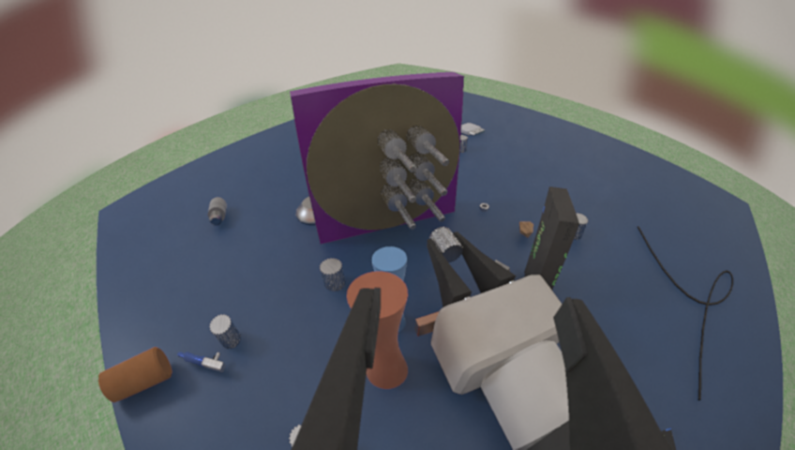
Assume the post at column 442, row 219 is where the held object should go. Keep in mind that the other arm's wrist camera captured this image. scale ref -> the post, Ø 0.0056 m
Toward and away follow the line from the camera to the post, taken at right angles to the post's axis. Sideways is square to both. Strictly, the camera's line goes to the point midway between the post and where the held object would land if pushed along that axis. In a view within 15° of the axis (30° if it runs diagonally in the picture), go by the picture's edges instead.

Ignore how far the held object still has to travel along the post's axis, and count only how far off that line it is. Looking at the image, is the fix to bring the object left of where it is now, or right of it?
The fix is to bring it right.
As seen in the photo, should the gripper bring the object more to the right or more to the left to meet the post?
It should bring it more to the right.
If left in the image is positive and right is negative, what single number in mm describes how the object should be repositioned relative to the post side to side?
-10.0 mm
